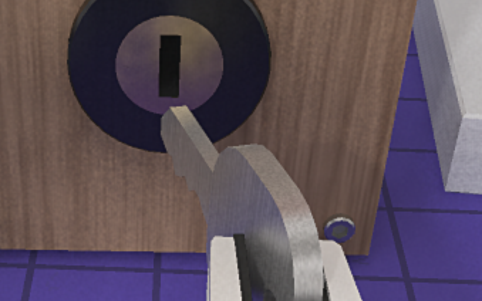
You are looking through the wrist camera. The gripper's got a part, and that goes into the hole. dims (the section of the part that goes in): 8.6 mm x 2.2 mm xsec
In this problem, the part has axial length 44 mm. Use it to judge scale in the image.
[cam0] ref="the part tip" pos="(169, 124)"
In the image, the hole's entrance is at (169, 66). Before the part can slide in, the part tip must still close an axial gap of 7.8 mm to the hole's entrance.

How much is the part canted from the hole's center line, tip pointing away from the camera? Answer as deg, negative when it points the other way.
-1.1
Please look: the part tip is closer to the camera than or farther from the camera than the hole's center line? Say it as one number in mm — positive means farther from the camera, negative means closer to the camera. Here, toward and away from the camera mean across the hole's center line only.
4.4
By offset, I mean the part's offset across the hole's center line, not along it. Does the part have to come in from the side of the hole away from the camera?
Yes
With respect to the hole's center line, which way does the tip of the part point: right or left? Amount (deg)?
17.2° left
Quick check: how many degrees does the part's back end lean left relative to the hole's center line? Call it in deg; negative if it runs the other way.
-17.2
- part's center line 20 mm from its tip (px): (221, 207)
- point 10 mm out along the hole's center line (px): (170, 103)
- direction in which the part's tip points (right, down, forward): [-0.32, -0.63, 0.71]
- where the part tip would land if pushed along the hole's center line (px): (168, 96)
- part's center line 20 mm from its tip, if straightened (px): (171, 210)
